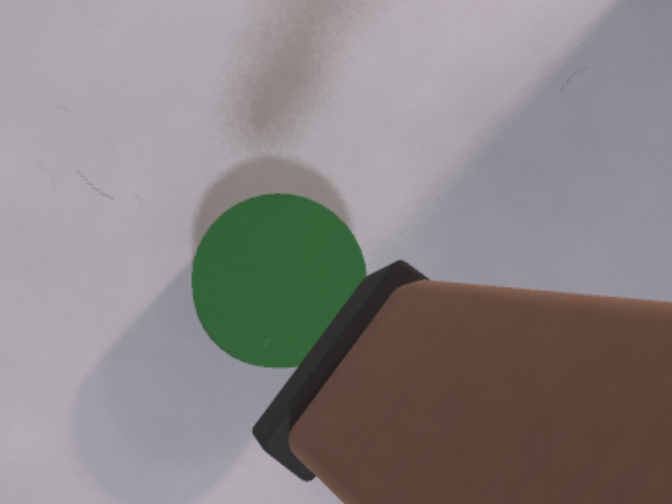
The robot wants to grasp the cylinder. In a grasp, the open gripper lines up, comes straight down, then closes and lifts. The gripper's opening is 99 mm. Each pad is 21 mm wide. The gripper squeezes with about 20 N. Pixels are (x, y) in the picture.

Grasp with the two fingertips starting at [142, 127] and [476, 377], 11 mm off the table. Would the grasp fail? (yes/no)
no
